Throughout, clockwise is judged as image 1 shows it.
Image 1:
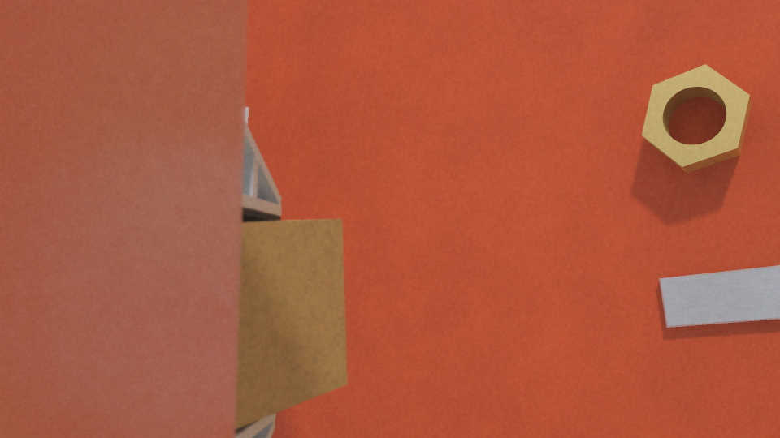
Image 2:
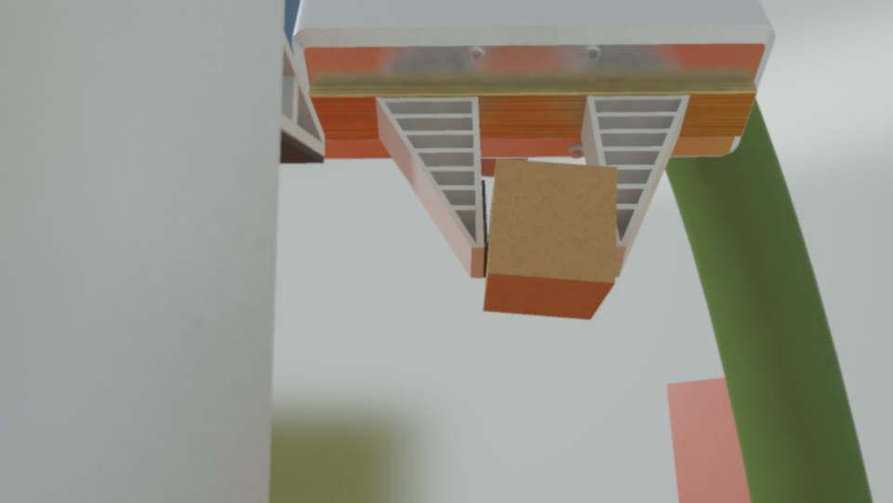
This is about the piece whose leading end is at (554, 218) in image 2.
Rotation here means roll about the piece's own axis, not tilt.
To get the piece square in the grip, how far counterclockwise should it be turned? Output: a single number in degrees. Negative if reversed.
-5

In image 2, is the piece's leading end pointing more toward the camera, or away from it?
Toward

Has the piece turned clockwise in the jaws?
No
